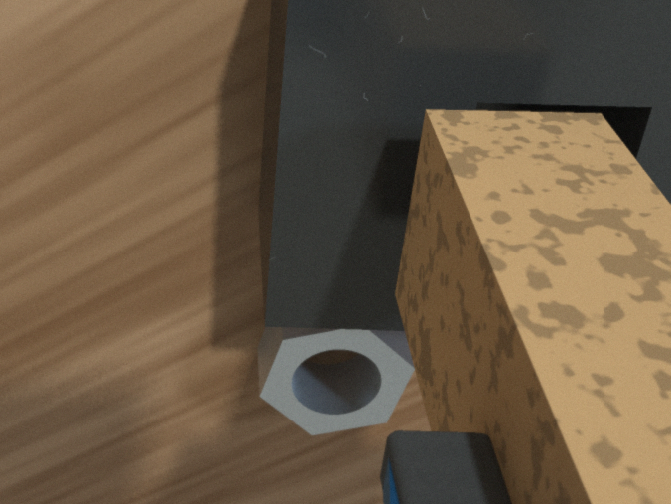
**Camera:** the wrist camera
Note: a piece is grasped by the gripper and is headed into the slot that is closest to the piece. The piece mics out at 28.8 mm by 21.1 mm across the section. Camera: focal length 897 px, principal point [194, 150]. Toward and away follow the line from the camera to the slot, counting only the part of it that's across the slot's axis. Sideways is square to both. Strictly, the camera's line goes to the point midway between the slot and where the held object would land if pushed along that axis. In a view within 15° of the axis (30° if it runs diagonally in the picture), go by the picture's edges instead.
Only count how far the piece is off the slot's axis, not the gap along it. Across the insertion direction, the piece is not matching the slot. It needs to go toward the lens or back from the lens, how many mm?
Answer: Back from the lens, 9.1 mm.
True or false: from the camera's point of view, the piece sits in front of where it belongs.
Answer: True
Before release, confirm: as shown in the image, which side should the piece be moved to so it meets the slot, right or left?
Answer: Right
